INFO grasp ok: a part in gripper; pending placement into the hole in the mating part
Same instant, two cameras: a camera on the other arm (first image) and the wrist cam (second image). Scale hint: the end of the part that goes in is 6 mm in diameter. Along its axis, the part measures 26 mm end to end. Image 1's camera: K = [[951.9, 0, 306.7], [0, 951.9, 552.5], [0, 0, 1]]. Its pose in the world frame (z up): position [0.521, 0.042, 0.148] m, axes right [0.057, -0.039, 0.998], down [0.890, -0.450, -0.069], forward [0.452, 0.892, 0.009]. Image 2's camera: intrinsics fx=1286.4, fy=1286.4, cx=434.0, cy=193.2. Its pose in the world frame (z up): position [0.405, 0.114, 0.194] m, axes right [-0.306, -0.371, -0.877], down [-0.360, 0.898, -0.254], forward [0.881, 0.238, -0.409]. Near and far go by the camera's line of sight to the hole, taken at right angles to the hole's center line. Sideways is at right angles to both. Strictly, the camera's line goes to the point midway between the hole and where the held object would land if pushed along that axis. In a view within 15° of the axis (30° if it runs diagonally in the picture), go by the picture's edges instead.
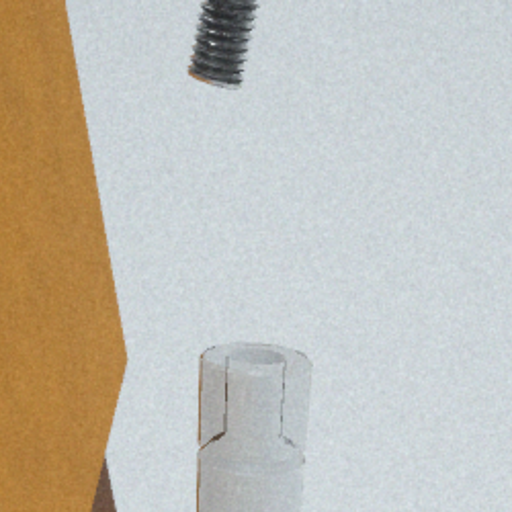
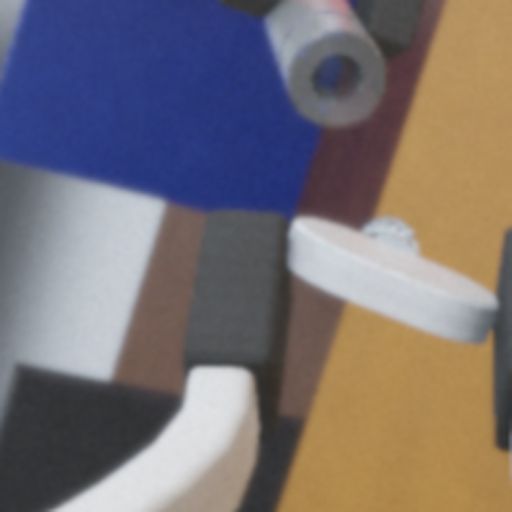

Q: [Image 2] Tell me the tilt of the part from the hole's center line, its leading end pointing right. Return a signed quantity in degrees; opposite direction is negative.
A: +2
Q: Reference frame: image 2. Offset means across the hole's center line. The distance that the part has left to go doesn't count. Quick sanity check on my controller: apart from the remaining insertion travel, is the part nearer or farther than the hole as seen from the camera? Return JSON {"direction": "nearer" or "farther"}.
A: {"direction": "farther"}
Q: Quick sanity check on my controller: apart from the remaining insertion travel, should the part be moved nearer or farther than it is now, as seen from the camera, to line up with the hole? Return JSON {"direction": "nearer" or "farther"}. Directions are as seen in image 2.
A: {"direction": "nearer"}
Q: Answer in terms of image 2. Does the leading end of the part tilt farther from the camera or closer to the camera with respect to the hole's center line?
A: farther
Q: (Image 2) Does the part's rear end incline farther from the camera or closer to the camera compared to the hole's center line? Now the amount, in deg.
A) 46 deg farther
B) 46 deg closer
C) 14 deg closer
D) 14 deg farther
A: C
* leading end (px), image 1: x=214, y=80
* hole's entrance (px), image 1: x=256, y=356
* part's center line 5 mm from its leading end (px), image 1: x=225, y=27
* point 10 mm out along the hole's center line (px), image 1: x=261, y=259
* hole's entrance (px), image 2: x=338, y=79
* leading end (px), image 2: x=386, y=244
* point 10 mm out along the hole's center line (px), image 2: x=349, y=101
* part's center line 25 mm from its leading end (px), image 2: x=394, y=292
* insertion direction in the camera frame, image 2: [-0.19, -0.33, 0.93]
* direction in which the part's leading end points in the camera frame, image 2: [-0.06, -0.12, 0.99]
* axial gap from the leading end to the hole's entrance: 25.8 mm
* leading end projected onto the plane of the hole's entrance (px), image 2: x=352, y=167
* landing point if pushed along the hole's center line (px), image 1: x=208, y=331
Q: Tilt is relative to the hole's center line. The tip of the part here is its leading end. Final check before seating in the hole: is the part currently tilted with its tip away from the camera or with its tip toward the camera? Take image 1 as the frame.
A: It is tilted with its tip 9° away from the camera.
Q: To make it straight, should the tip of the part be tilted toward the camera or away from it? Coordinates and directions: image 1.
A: The tip should be tilted 9° toward the camera.
